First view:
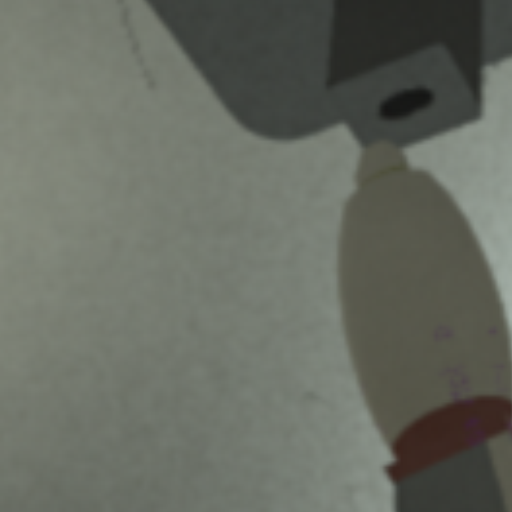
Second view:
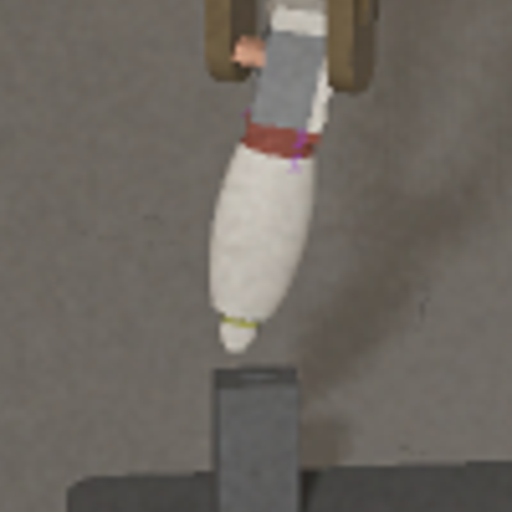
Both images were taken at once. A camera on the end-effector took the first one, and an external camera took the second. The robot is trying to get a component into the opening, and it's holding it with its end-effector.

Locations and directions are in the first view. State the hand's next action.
Swing the component's back end 13° left, pivoting on its tip. Shift the component 2 mm right and 1 mm towards the camera. Then slide it straight in.

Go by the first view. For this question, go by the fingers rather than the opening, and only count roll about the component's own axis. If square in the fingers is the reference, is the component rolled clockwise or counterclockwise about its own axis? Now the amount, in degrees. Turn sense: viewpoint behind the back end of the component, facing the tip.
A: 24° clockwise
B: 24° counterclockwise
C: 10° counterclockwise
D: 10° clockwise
B
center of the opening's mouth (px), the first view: (405, 104)
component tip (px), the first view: (374, 148)
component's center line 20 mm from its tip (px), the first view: (433, 358)
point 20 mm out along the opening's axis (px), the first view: (396, 301)
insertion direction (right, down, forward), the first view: [0.02, -0.80, 0.60]
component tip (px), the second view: (234, 348)
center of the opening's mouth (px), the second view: (255, 376)
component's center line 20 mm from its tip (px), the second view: (267, 194)
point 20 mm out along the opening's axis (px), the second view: (254, 212)
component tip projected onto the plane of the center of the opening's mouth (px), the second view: (235, 378)
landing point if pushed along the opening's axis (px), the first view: (376, 116)
